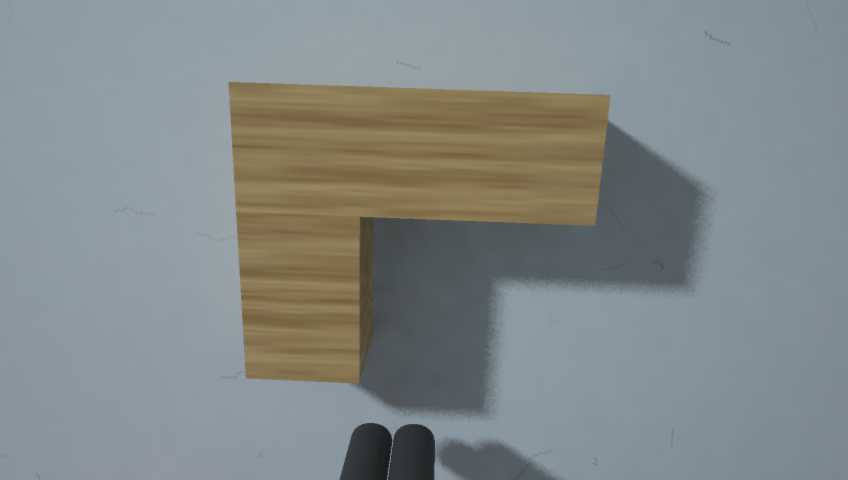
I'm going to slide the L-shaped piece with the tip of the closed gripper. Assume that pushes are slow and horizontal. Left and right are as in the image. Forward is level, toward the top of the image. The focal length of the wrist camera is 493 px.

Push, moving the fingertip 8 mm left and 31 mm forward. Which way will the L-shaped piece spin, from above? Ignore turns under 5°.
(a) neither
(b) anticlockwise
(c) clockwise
c
